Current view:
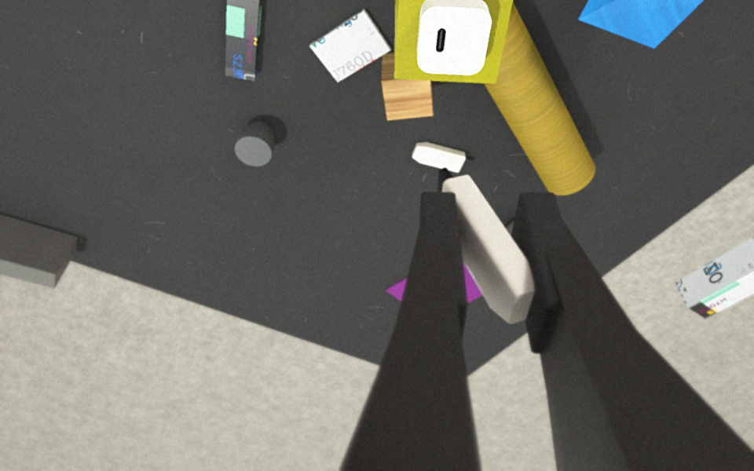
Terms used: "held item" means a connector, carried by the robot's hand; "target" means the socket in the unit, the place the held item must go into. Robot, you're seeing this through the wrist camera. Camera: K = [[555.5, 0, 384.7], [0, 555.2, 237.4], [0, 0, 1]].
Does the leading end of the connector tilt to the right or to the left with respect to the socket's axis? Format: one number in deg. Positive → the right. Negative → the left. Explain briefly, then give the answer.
Leading end at [442, 179]
30 mm back along its center line: [497, 267]
If it were straight, that would be at [449, 270]
The difference has a component of 47.9 px to the right
At about 4.8 px/mm, that's 47.9 / 4.8 = 10.0 mm
Its back end leans asin(10.0 / 30) = 19° that way, so its leading end points to the left
=> -19
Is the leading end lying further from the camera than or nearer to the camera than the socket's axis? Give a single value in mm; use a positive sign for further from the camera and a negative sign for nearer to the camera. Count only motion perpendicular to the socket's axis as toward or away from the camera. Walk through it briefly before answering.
Leading end at [442, 179], socket at [440, 40]
Gap along the axis ≈ 76.7 mm
Pushed straight in, it lands at [429, 39]
Its miss has a component of 2.8 px nearer to the camera
Scale that way ≈ 2.76 px/mm
Offset = 2.8 / 2.76 = 1.0 mm
=> -1.0
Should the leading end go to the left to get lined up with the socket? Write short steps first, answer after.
Leading end at [442, 179], socket at [440, 40]
Gap along the axis ≈ 76.7 mm
Pushed straight in, it lands at [429, 39]
Its miss has a component of 10.8 px to the left
Scale that way ≈ 2.92 px/mm
Offset = 10.8 / 2.92 = 3.7 mm
=> no
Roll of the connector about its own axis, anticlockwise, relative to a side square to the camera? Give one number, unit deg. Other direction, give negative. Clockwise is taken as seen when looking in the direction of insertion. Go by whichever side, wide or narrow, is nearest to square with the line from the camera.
-27
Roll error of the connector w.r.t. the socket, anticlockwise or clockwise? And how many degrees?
anticlockwise, 3°
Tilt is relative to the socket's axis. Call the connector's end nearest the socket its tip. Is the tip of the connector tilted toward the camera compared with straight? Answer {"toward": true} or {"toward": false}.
{"toward": true}
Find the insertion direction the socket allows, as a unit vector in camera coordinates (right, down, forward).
[0.02, -0.71, 0.71]
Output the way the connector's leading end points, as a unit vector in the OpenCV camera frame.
[-0.33, -0.69, 0.64]
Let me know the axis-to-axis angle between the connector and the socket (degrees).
20°
